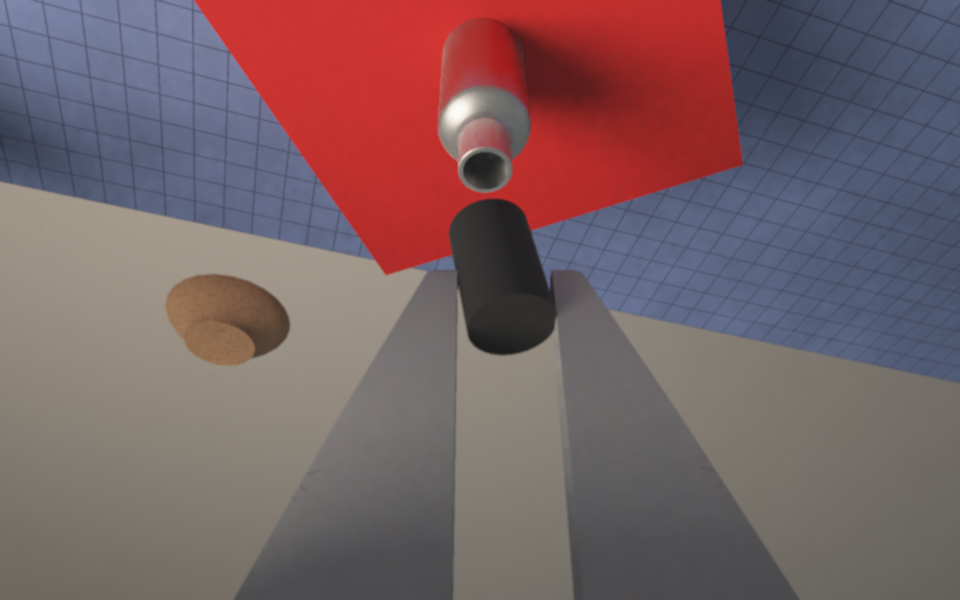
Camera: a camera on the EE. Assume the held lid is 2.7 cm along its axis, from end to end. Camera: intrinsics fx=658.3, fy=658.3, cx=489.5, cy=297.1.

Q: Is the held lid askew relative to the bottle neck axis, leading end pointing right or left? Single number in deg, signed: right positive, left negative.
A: -9
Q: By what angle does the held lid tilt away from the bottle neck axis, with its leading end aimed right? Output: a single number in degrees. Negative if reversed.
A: -9
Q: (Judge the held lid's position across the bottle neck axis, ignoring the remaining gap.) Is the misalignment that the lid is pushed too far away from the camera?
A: Yes
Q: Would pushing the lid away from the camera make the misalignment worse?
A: Yes
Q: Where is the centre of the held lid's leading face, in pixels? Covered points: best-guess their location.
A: (488, 229)
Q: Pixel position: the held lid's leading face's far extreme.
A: (488, 258)
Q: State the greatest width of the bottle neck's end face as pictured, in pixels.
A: 55 px
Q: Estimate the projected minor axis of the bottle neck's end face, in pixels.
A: 46 px
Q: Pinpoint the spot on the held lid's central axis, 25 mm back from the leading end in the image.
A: (510, 317)
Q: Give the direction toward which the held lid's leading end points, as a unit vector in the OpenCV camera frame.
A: [-0.17, -0.72, 0.68]
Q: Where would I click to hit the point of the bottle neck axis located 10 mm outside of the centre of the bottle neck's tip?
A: (485, 197)
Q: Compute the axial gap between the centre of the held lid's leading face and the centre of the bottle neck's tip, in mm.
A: 19.9 mm
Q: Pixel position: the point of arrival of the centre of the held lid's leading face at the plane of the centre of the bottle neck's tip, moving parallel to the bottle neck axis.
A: (486, 174)
